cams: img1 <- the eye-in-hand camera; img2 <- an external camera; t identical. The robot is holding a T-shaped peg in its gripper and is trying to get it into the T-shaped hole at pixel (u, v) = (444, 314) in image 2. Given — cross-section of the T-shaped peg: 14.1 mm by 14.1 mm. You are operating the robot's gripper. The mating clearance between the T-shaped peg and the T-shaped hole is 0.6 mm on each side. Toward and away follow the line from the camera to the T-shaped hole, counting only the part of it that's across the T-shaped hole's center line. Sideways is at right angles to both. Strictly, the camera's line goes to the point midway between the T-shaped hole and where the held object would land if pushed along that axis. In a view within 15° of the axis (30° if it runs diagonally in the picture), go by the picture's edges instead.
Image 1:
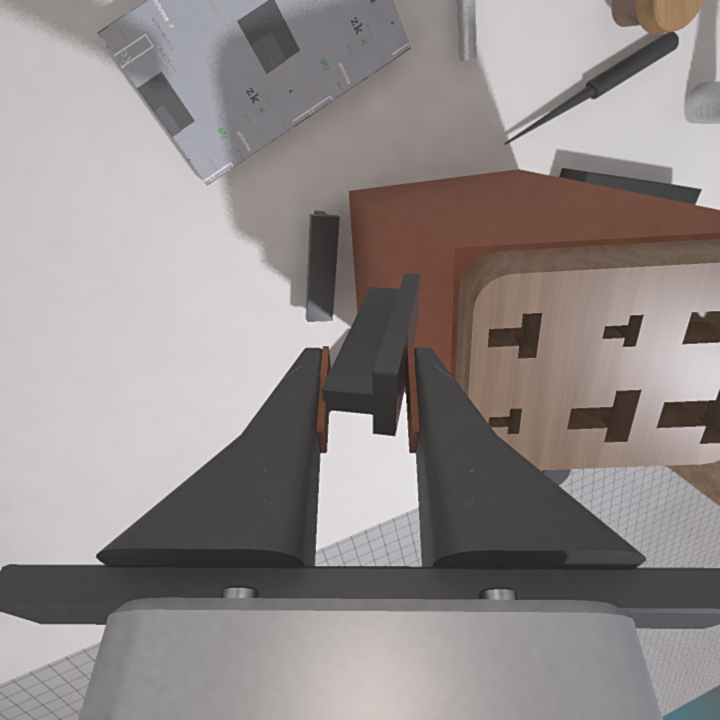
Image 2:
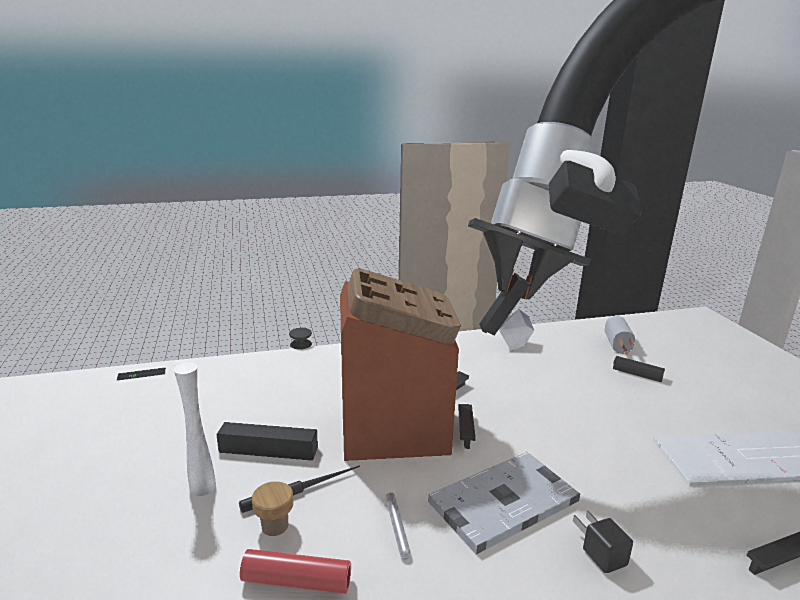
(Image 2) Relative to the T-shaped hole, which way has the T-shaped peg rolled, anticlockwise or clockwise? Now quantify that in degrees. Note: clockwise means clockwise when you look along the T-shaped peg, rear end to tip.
Clockwise, 3°
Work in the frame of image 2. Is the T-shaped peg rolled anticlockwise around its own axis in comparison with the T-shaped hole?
No
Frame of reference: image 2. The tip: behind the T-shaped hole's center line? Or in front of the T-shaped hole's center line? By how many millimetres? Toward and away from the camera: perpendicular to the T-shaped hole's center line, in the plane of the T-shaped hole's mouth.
In front, 2.1 mm
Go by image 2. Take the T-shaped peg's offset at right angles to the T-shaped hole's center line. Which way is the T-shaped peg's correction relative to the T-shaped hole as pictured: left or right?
Left
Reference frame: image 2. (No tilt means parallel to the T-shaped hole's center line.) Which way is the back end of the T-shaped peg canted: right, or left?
It's canted right.
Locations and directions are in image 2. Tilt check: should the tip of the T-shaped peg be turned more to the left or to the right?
right
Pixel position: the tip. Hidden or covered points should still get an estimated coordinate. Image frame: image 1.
[394, 296]
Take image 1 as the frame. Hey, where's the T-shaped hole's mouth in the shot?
[513, 337]
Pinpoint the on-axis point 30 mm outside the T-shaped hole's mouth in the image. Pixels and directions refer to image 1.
[545, 391]
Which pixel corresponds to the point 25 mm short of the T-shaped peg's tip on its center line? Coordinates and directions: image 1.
[382, 333]
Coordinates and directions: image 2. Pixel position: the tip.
[487, 331]
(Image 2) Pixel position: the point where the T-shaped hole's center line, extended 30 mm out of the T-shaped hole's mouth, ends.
[457, 284]
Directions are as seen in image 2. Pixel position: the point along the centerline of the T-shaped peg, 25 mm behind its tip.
[503, 308]
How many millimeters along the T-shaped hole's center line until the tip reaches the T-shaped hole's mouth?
2.5 mm
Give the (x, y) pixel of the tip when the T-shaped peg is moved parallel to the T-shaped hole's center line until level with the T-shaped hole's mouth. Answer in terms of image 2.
[485, 333]
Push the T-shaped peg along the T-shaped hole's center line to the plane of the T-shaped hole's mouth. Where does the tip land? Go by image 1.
[394, 292]
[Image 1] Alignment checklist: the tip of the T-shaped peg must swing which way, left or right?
left
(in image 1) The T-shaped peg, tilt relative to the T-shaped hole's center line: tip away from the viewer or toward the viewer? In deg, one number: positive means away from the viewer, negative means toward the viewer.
+5
